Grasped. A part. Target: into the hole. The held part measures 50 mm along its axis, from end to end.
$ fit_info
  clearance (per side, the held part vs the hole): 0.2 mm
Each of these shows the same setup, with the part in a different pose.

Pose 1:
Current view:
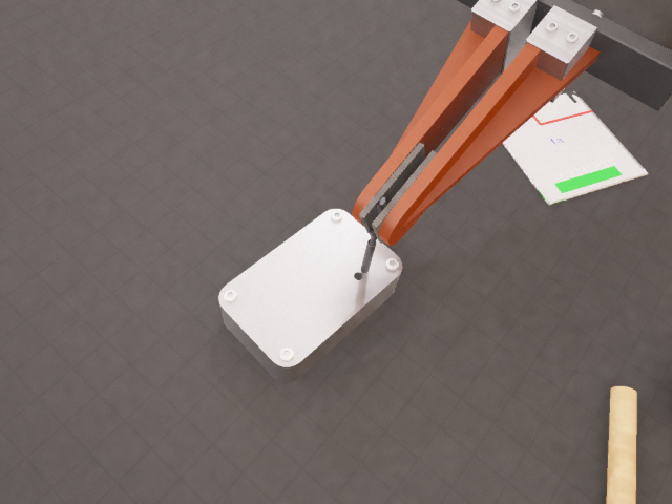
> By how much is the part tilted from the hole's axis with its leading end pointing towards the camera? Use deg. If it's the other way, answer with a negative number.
-2
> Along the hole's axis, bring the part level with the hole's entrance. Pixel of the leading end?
(364, 271)

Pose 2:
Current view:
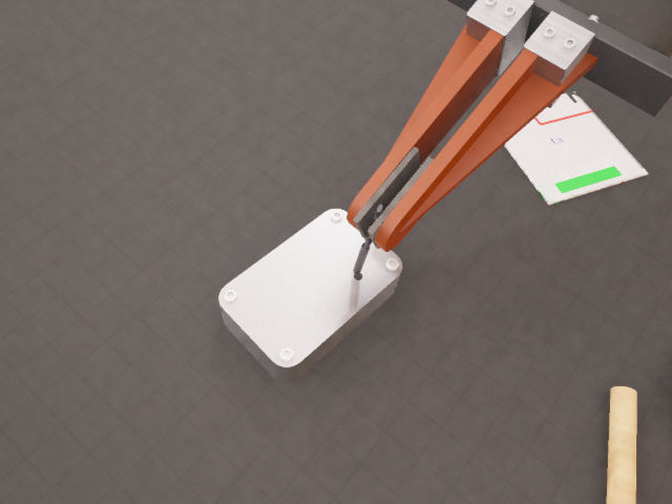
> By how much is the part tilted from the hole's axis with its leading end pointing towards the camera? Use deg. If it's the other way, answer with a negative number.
-5
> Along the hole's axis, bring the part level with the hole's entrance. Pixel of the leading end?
(356, 271)

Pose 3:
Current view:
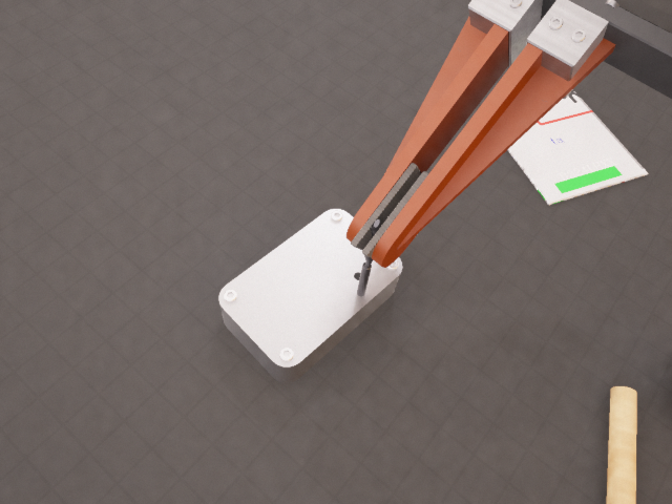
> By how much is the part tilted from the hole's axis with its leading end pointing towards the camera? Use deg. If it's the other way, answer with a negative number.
-1
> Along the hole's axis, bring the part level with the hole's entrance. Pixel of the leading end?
(360, 293)

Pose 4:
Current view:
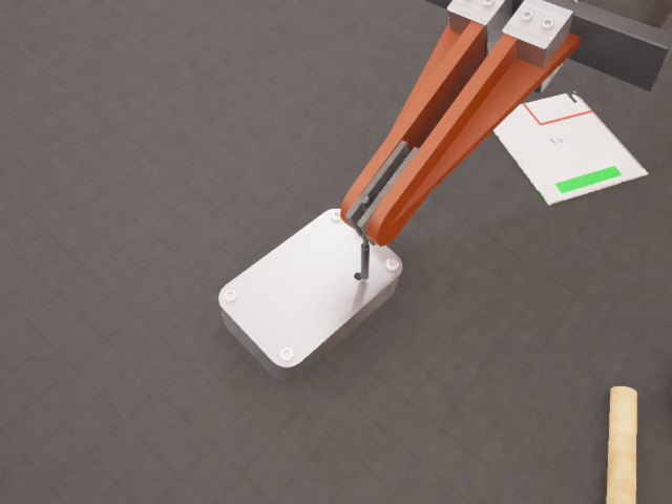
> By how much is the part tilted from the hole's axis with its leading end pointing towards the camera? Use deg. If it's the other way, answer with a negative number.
0
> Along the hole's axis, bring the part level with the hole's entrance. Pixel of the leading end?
(364, 278)

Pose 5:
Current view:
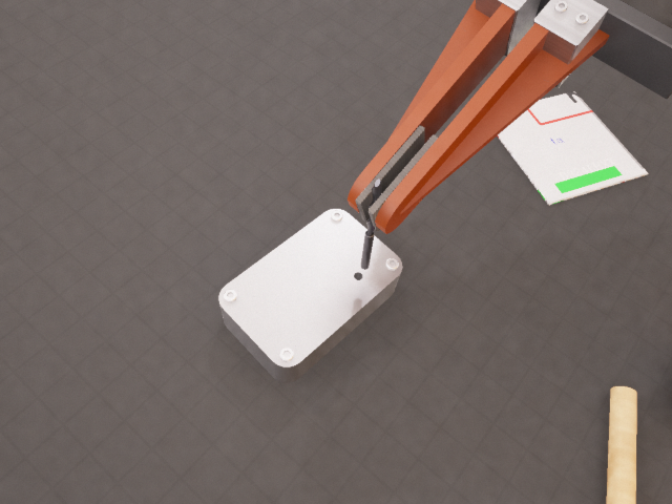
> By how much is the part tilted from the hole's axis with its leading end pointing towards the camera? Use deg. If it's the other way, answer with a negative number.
1
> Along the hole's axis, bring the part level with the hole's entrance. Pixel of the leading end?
(361, 279)

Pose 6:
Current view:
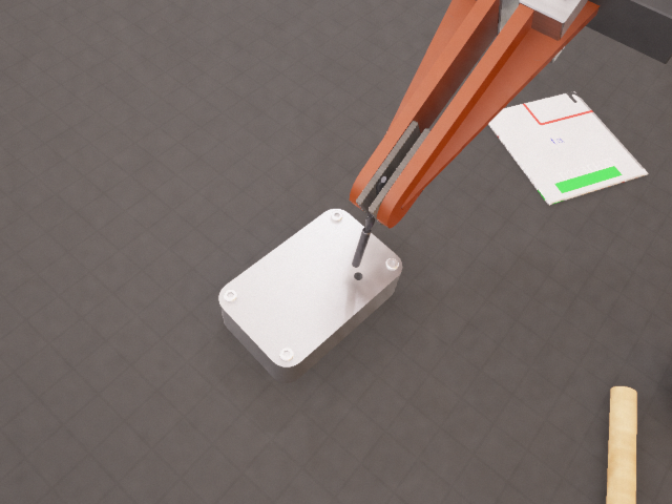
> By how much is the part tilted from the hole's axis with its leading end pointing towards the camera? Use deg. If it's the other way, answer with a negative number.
5
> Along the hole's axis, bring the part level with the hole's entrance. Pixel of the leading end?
(353, 272)

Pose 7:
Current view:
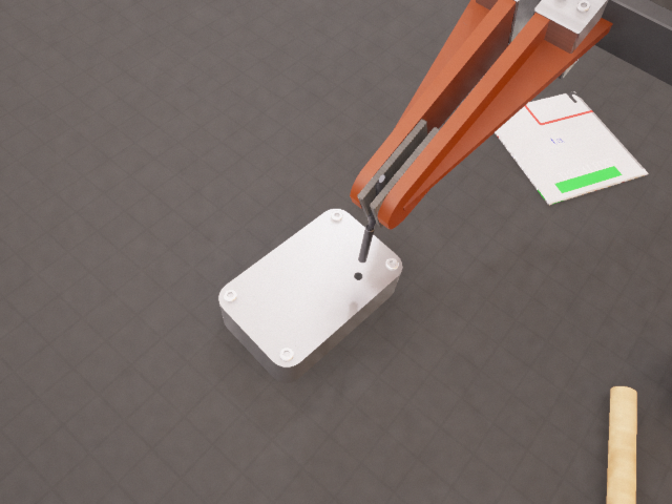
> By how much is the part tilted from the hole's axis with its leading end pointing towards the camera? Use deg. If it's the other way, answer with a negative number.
0
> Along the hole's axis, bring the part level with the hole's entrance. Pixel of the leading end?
(358, 276)

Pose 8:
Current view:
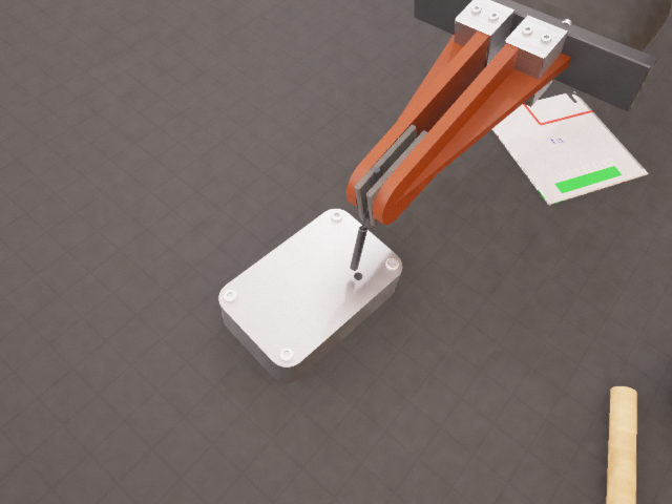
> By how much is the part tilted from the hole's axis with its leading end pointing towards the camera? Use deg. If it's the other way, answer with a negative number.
13
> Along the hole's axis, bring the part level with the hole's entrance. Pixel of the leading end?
(352, 274)
